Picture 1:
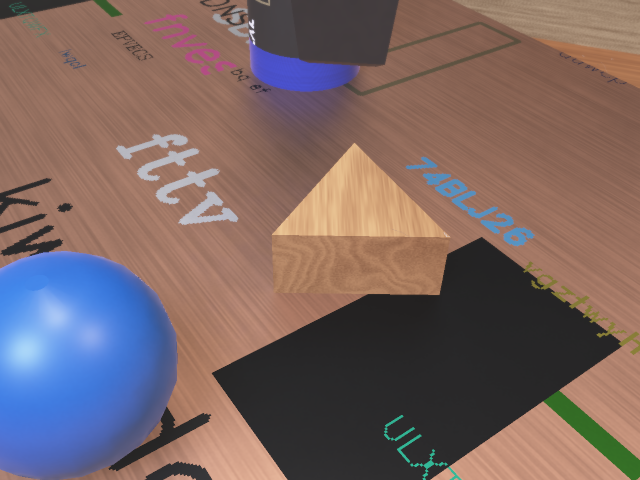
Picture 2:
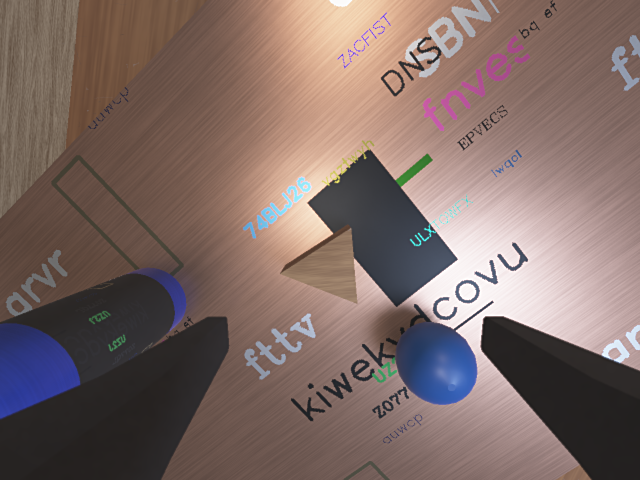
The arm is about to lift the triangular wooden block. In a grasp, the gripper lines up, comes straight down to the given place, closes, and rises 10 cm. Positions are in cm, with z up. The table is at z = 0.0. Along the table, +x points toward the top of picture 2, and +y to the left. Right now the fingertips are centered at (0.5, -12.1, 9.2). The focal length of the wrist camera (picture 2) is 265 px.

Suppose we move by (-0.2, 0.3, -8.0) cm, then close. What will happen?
It's held firmly, and lifts cleanly.

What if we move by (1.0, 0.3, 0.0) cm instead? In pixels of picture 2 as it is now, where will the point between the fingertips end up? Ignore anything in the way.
(345, 304)

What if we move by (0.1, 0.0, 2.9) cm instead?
(366, 388)
